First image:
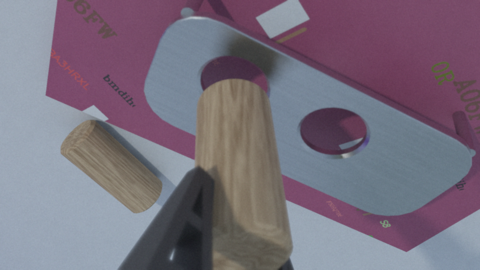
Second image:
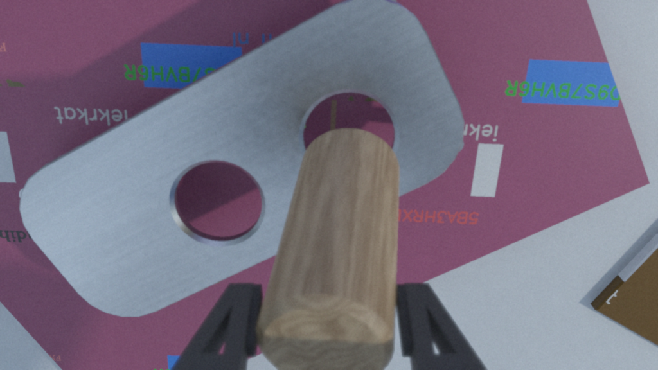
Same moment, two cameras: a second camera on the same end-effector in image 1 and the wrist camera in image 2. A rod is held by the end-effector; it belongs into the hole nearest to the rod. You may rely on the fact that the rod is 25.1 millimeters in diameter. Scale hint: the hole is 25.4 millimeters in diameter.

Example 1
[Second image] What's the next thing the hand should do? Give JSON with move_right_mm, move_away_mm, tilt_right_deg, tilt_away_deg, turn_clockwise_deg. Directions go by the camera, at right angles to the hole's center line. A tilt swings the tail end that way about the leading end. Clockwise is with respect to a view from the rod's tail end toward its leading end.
{"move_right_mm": 0.3, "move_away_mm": -3.5, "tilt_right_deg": 8, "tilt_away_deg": -11, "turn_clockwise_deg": 0}
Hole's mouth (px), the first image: (233, 87)
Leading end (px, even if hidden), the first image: (233, 105)
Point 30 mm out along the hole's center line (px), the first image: (214, 145)
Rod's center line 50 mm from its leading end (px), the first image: (241, 228)
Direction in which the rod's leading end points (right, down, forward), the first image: [-0.05, -0.68, 0.73]
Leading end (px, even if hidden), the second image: (350, 167)
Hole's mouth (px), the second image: (349, 138)
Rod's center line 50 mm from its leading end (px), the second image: (328, 314)
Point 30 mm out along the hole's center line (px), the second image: (353, 181)
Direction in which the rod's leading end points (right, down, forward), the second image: [0.11, -0.58, 0.81]
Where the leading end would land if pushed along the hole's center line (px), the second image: (349, 150)
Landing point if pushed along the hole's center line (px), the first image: (240, 83)

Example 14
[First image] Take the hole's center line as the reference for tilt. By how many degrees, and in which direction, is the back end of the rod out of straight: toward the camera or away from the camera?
5°, toward the camera

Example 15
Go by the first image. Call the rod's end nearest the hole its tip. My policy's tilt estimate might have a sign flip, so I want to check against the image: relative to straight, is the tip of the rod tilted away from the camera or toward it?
The tip is tilted away from the camera.
